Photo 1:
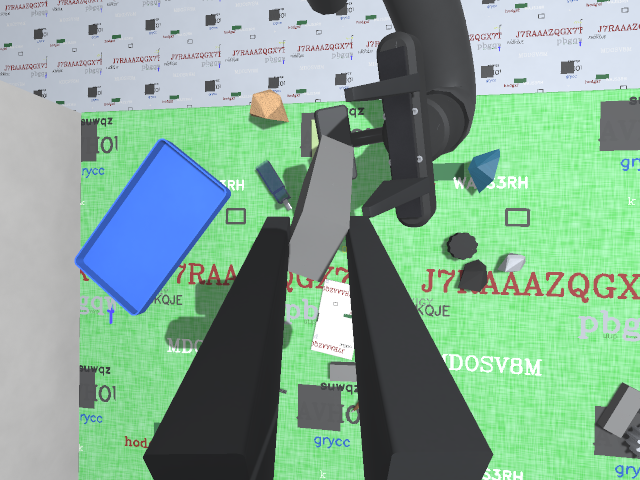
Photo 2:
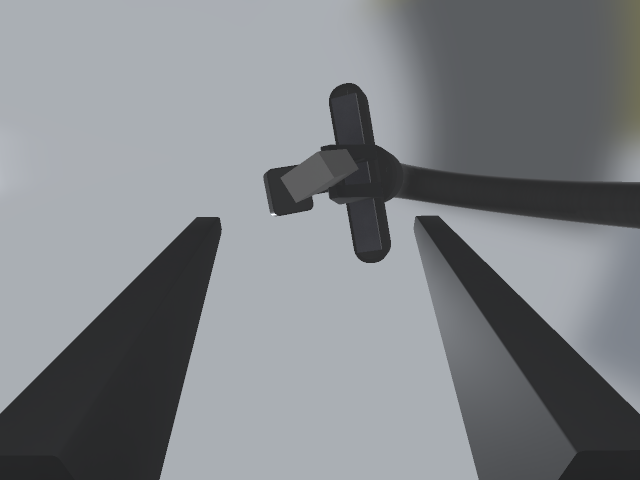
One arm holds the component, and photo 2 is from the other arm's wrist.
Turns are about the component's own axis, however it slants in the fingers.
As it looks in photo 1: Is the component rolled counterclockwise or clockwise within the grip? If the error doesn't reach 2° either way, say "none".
clockwise
